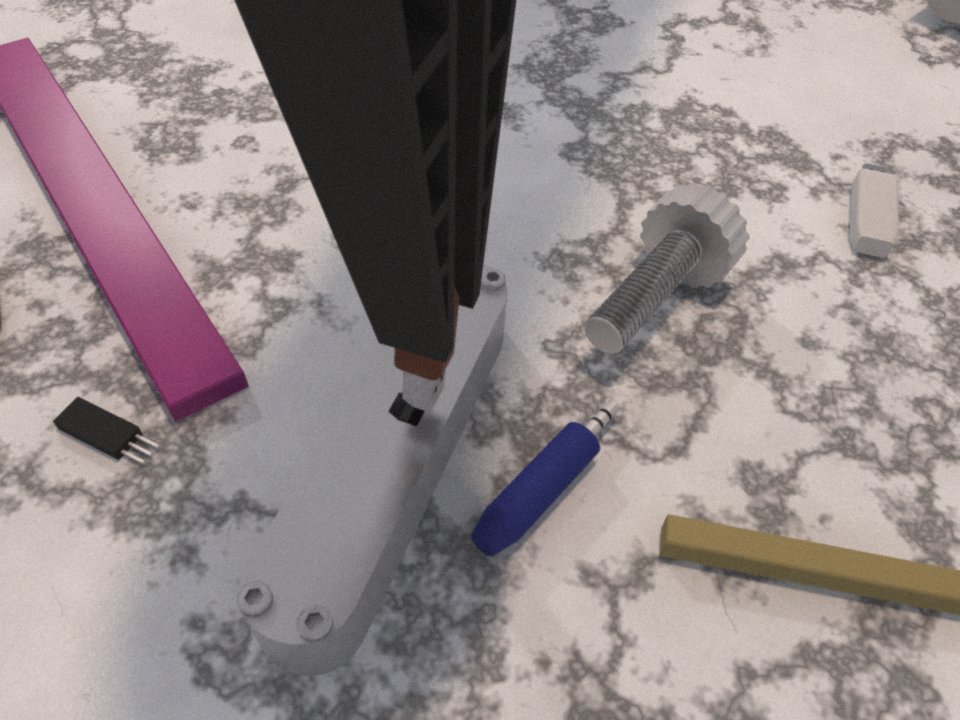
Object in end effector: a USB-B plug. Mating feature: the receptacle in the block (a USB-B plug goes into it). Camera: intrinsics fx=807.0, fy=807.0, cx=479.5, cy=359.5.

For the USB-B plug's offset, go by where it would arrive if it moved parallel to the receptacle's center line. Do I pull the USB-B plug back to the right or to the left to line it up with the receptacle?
left
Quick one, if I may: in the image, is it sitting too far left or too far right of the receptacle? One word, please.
right
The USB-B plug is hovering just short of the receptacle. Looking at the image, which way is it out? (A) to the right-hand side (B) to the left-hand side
A
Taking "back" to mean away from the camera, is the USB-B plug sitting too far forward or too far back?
too far forward
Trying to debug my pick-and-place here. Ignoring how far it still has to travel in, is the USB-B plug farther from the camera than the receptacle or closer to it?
Closer
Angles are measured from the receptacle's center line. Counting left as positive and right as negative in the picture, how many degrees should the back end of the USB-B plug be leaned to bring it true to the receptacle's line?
3.7°
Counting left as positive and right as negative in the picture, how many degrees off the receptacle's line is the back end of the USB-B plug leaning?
-3.7°
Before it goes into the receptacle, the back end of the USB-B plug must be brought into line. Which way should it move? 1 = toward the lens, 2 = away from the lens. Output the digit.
1
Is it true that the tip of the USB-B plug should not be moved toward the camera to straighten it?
Yes
